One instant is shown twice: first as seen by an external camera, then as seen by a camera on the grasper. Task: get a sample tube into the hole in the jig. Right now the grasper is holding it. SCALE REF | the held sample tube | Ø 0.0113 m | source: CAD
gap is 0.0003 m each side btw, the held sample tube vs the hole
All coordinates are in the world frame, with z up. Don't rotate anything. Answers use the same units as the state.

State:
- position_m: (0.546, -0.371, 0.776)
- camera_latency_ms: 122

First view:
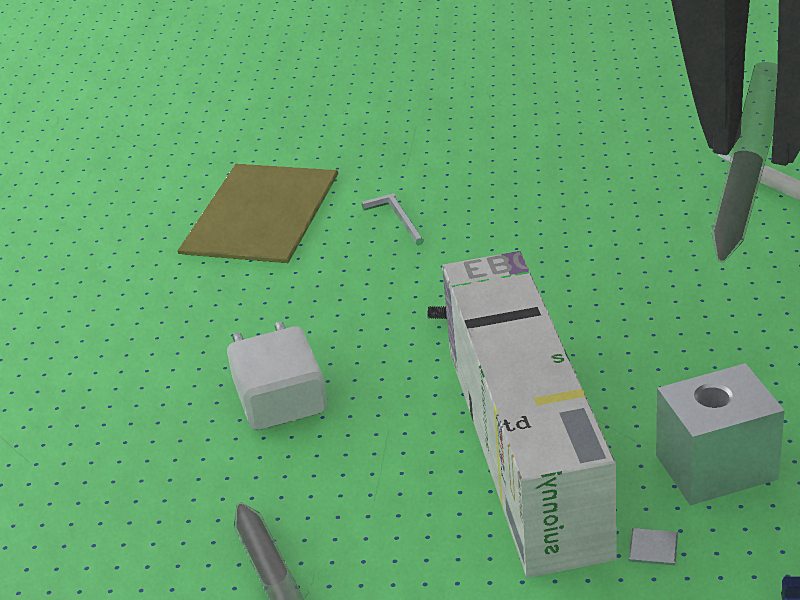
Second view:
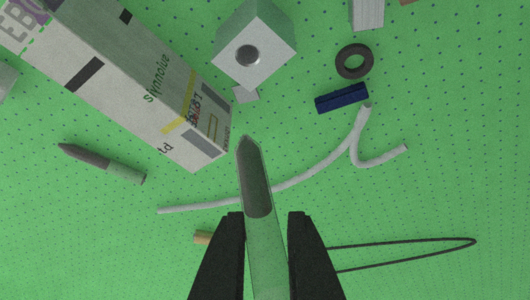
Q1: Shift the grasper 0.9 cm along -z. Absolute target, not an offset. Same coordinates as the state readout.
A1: (0.546, -0.371, 0.767)
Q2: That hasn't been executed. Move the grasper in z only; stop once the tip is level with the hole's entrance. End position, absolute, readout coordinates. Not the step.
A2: (0.546, -0.371, 0.714)
